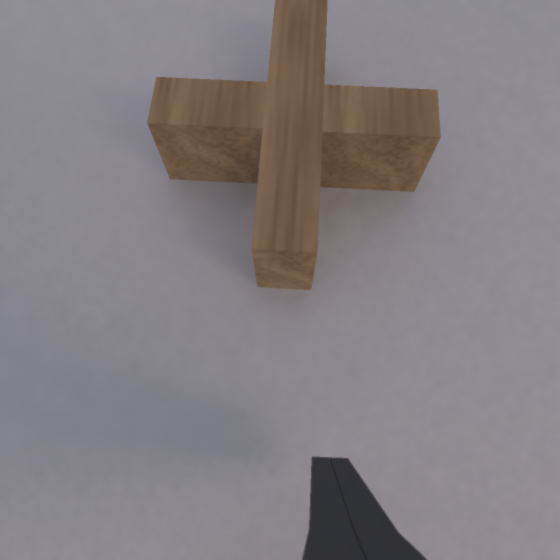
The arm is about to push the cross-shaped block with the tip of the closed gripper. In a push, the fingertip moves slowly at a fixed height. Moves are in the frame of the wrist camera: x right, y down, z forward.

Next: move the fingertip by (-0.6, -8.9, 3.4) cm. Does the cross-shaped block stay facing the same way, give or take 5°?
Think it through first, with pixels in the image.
The push goes from (328, 485) to (296, 143).
In the image, it goes mostly up.
The center of mass is at (293, 137). Projected to the push's height, it's at (293, 123).
The push's line passes through the center of mass.
Pushing up, through the center of mass, slides it with almost no turn.
Answer: Yes
